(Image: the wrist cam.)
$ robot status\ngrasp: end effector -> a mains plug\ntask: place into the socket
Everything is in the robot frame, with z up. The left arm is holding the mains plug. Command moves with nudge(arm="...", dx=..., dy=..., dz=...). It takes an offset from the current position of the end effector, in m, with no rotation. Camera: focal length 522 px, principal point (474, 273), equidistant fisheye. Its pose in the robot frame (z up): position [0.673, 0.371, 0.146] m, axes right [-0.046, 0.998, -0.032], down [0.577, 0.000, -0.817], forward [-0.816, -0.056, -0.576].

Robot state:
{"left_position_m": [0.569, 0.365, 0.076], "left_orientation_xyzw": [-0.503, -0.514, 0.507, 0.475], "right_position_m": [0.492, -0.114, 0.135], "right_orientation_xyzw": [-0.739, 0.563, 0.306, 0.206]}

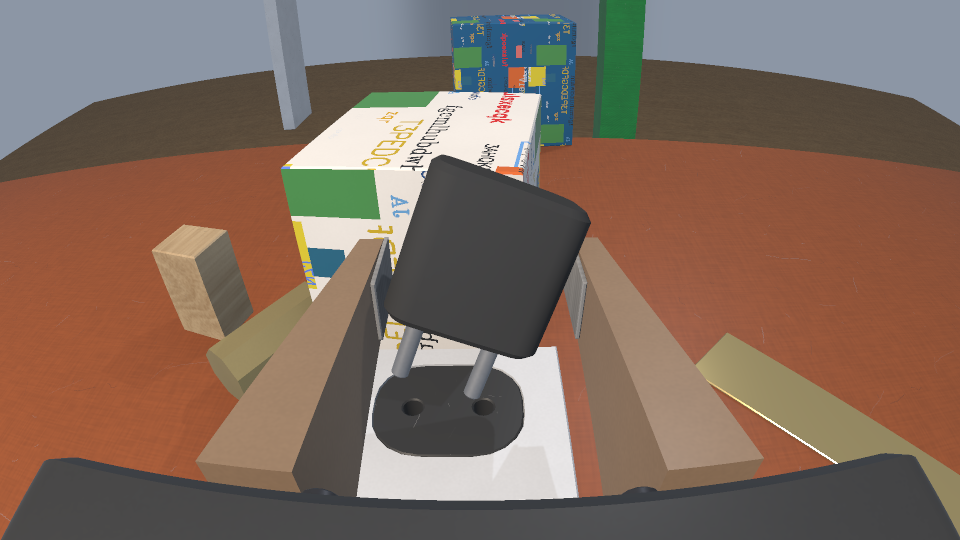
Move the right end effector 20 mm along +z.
nudge(arm="right", dx=0.000, dy=0.000, dz=0.020)
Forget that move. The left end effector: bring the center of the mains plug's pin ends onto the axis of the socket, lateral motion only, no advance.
nudge(arm="left", dx=-0.002, dy=0.002, dz=0.000)
